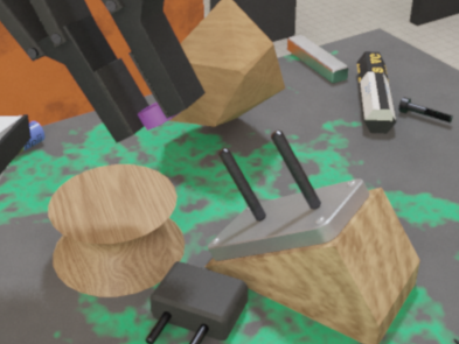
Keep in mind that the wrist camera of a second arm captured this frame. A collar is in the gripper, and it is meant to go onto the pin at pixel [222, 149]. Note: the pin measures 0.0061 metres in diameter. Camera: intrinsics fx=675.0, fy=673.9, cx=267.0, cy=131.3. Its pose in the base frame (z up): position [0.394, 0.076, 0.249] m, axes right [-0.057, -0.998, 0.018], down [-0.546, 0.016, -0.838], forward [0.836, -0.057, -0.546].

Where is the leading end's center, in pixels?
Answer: [164, 120]
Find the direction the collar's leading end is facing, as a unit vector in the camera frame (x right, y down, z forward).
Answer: [0.47, 0.86, 0.19]
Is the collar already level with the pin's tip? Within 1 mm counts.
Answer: No
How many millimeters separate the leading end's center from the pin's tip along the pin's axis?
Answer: 29.1 mm
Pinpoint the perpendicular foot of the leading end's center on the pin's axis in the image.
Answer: [193, 98]
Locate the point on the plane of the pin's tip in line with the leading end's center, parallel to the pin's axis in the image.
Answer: [196, 174]
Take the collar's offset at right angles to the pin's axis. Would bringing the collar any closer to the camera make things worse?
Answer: Yes
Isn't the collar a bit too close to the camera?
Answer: Yes
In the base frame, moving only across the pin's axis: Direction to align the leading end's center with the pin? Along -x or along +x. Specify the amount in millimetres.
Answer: 25.1 mm +x
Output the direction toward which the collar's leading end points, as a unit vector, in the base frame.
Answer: [-0.34, -0.47, -0.82]
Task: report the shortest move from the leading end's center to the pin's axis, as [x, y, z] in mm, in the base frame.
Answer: [25.1, -11.8, -3.5]
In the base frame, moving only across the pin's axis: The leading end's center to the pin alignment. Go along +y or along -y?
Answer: -y
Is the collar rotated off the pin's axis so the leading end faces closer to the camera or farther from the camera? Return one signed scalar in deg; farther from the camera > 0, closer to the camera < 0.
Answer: 0
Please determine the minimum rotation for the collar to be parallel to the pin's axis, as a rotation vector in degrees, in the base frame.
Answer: [0, 0, 0]
